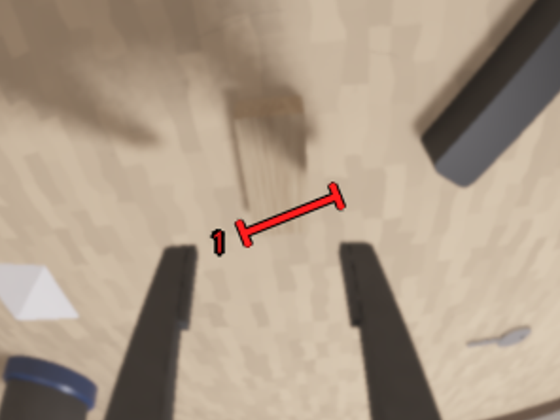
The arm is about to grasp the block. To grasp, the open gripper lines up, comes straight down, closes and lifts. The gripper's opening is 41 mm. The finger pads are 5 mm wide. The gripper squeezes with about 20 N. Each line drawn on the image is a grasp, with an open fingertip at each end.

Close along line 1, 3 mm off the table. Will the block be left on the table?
Yes.
